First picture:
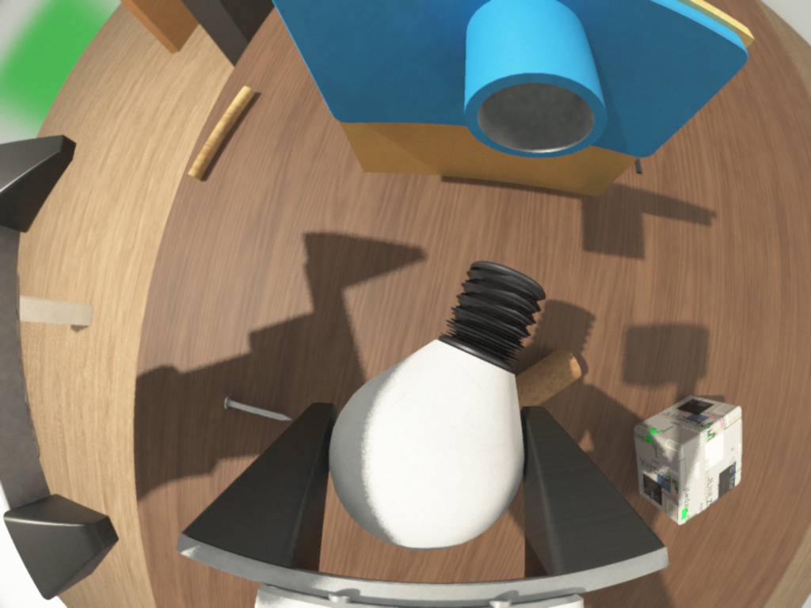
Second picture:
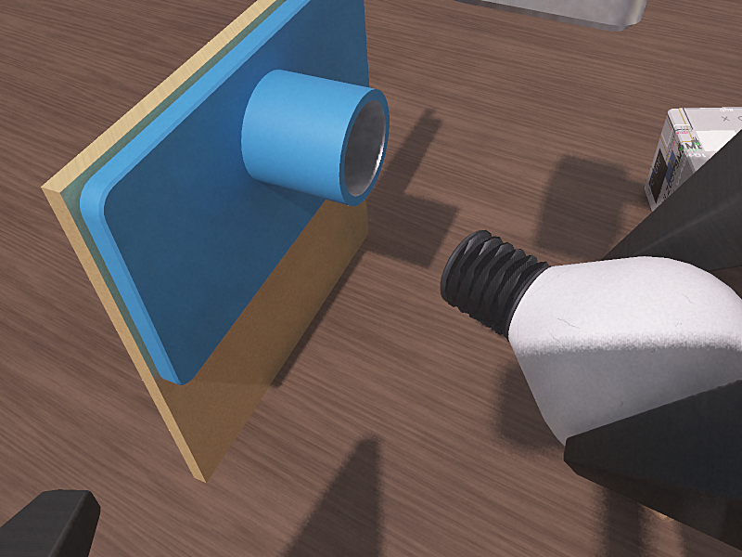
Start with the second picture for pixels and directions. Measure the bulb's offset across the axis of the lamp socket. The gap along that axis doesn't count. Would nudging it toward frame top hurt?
No

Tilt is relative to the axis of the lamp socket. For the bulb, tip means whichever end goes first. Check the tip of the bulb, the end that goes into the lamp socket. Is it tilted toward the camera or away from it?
Away from it

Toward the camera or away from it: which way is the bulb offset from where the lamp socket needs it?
Away

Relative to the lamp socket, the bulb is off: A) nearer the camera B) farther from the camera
B

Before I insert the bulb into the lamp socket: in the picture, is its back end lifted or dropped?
Dropped
